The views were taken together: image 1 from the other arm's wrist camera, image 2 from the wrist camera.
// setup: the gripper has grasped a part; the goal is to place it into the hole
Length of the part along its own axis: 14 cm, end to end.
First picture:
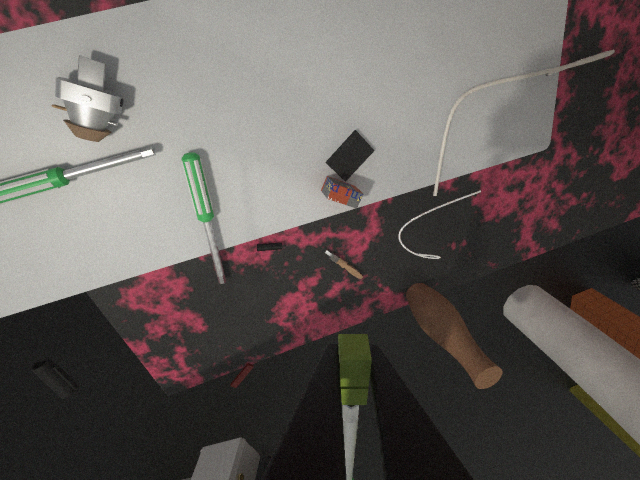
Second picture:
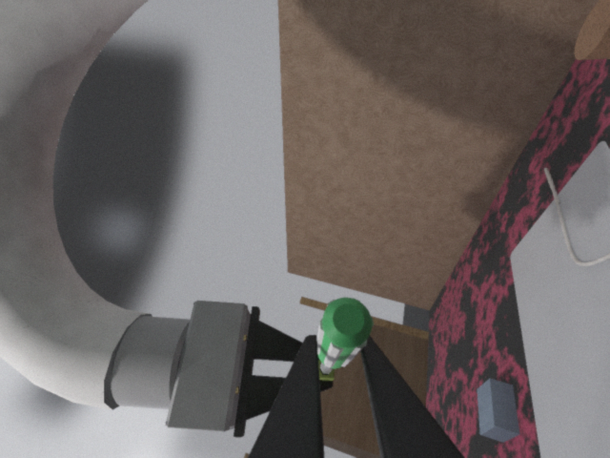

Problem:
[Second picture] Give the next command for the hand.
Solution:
It's lined up and straight, so guide it straight in.
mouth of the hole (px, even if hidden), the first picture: (351, 391)
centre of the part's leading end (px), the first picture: (350, 399)
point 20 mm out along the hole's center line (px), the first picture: (348, 420)
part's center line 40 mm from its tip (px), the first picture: (346, 451)
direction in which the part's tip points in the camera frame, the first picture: [0.00, -0.87, -0.50]
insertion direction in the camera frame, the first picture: [0.00, -0.87, -0.50]
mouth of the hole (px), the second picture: (325, 369)
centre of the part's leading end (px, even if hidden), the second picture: (325, 368)
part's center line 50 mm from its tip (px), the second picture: (330, 358)
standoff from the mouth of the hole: 5 mm
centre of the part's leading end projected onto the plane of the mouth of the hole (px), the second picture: (325, 369)
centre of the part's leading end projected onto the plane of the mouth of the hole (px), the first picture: (351, 391)
